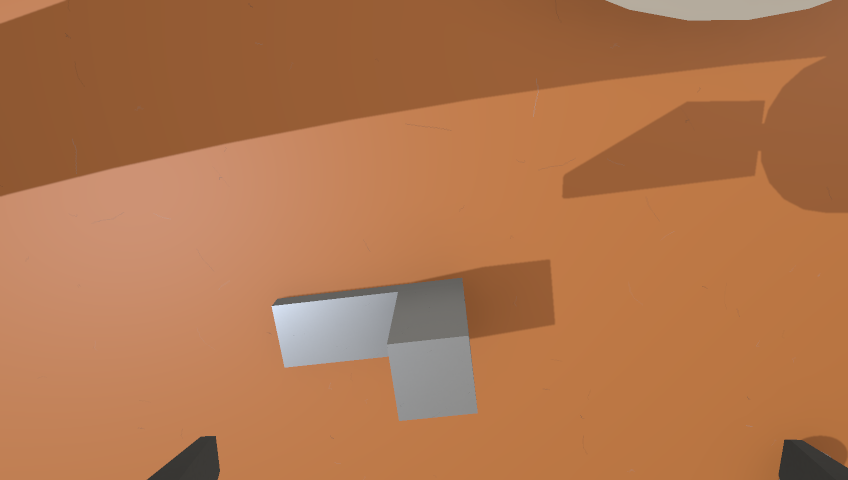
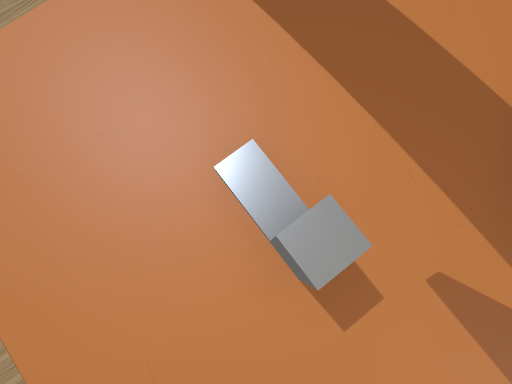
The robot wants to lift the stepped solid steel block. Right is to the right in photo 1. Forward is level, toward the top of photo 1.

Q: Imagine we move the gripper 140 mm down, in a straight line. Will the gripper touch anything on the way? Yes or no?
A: No

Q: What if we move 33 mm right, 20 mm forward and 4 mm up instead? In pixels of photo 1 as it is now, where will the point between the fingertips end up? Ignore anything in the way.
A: (690, 376)
